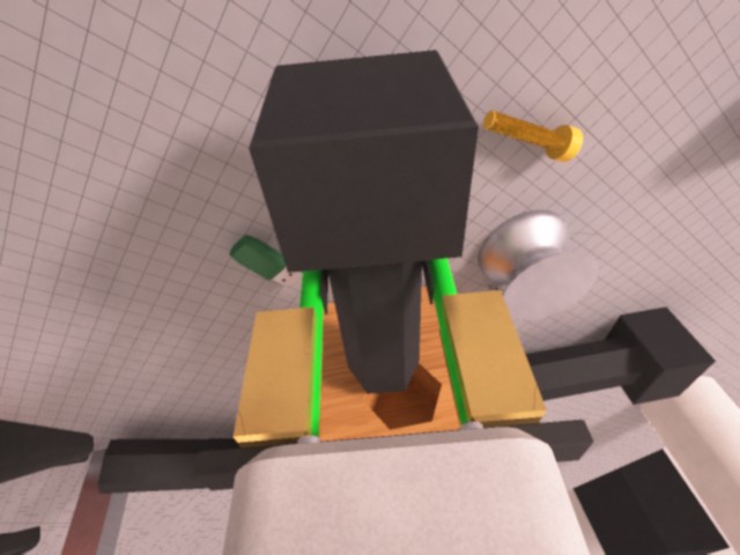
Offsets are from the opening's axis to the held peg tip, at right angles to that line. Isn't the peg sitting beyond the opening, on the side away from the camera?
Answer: Yes
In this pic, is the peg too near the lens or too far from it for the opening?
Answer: Too far
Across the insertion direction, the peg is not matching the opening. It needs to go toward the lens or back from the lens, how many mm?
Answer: Toward the lens, 12.7 mm.
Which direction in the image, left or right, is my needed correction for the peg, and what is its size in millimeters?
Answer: Right, 8.5 mm
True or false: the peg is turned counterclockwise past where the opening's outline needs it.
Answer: False
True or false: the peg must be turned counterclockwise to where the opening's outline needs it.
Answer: True
